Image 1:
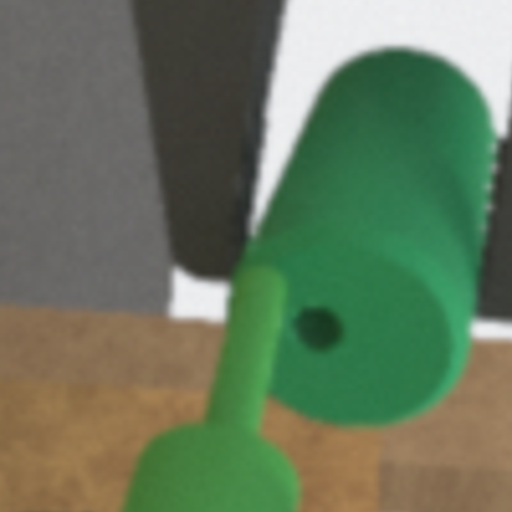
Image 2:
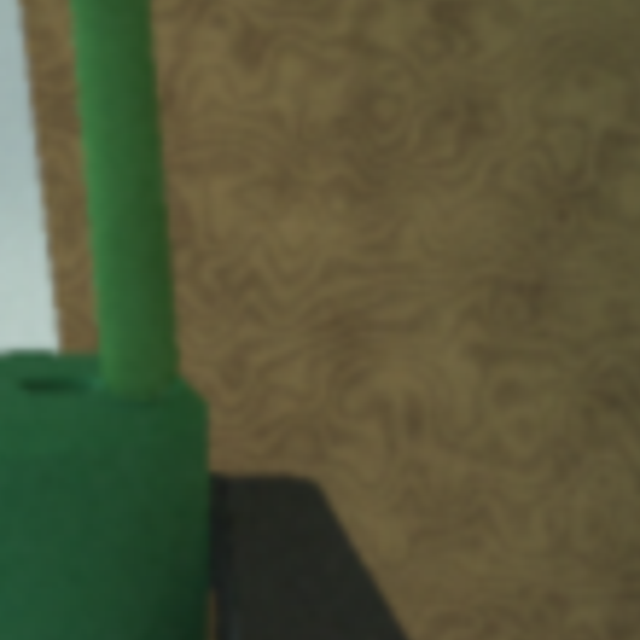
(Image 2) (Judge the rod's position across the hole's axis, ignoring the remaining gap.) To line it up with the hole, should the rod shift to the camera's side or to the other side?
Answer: the other side
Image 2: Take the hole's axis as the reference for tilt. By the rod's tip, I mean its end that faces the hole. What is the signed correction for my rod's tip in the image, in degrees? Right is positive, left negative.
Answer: -4.7°
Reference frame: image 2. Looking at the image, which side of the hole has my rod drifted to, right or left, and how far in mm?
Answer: Right, 6 mm
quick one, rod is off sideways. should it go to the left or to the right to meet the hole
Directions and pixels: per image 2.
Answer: to the left
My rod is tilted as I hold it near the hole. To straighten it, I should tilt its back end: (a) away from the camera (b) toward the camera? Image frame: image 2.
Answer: b
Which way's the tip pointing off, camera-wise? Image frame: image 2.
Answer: Toward the camera.
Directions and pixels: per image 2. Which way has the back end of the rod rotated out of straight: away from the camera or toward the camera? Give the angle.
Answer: Away from the camera, 2.8°
